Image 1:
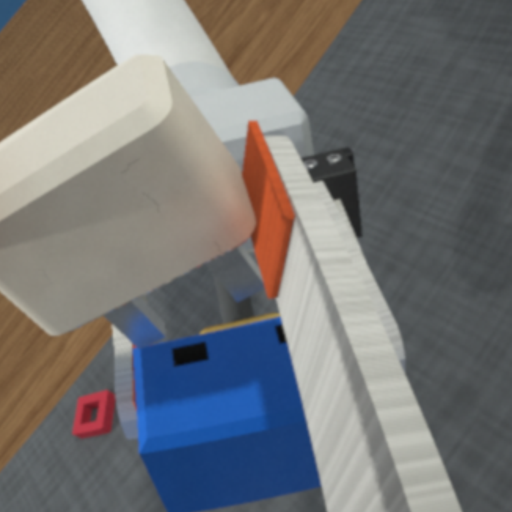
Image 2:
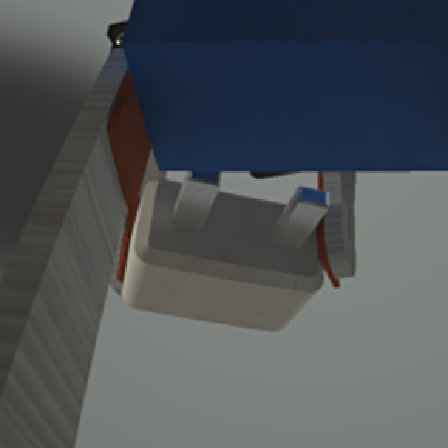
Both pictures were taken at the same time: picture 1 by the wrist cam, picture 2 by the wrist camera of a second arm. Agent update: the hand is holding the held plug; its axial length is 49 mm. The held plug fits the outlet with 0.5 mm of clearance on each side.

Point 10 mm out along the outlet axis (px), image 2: (295, 181)
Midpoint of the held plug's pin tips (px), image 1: (201, 314)
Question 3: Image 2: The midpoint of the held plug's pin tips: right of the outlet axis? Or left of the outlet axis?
Left
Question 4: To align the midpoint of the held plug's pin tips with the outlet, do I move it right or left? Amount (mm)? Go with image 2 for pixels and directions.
Right, 7 mm
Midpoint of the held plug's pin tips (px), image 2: (260, 185)
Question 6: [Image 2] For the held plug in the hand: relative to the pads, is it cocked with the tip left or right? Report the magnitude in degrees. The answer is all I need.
Right, 34.3 deg
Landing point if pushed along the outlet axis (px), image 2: (257, 148)
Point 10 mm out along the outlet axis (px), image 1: (236, 311)
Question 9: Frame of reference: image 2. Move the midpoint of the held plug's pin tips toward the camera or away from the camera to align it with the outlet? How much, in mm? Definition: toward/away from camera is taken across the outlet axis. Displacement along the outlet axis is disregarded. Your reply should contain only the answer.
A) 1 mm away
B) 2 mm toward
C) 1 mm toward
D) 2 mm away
C
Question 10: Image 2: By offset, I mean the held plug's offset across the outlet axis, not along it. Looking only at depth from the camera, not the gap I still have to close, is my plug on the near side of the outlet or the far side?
It's on the far side.
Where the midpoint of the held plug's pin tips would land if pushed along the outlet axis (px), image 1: (210, 350)
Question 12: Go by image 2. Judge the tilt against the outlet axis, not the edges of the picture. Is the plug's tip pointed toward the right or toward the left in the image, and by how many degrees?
Toward the right, 19.9°
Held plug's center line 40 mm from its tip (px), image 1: (76, 175)
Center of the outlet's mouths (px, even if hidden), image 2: (294, 149)
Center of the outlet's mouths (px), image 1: (242, 342)
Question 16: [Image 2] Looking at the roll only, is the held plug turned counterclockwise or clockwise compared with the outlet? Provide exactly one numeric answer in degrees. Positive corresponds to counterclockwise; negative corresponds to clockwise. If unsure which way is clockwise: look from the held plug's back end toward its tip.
0.0
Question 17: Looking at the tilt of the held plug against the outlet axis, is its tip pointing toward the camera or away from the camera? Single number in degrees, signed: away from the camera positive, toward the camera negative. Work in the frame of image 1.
-0.9
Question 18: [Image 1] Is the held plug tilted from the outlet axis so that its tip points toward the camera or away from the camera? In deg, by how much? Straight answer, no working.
Toward, 0.9 deg
